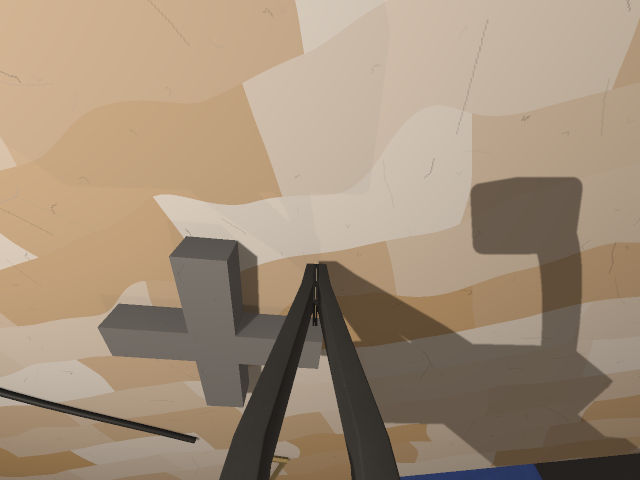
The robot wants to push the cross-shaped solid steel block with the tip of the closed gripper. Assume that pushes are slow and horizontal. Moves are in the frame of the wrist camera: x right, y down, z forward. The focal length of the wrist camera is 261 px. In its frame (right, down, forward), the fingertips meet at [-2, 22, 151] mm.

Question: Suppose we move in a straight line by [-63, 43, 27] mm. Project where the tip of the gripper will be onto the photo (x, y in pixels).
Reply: [224, 334]

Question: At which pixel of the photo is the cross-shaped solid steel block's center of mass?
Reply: [219, 336]

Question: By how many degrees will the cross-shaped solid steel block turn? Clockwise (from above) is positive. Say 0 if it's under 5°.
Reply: 0

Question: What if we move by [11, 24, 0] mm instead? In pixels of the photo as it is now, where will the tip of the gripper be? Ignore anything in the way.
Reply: [335, 318]
